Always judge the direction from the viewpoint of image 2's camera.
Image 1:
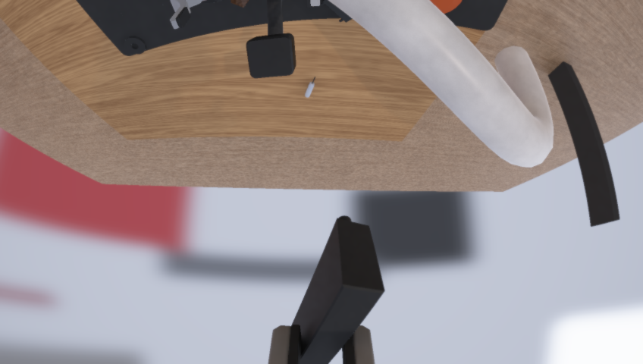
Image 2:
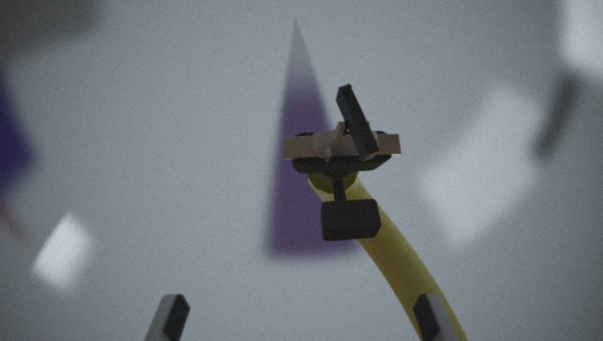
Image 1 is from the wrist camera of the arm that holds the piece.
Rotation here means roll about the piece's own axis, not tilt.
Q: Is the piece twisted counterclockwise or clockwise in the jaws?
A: counterclockwise
